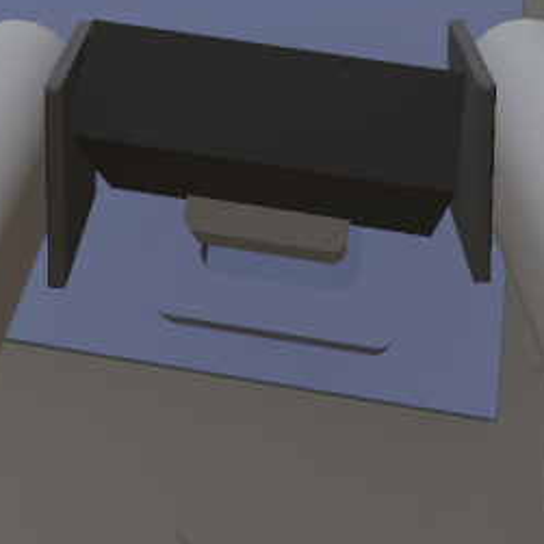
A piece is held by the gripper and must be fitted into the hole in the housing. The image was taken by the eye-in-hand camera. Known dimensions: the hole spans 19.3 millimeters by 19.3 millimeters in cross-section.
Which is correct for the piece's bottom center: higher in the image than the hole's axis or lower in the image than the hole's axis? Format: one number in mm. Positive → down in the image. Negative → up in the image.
-0.5
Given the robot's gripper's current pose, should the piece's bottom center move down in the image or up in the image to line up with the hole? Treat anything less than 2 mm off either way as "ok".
ok
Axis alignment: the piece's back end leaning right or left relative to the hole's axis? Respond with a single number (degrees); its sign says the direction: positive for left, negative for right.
0
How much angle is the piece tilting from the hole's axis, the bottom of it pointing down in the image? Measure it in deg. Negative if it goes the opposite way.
0
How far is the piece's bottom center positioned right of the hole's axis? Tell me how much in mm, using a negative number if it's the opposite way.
-0.6
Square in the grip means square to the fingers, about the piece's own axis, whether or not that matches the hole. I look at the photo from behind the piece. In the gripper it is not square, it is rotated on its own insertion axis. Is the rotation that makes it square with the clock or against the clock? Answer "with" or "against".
against
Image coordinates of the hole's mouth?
[287, 199]
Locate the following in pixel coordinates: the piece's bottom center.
[279, 175]
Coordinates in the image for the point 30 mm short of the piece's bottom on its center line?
[269, 113]
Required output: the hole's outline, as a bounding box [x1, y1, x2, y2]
[197, 111, 374, 294]
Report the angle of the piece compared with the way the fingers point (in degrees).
36°
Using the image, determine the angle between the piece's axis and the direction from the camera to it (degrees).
11°
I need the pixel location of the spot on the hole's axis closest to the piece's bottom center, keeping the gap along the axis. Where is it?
[285, 180]
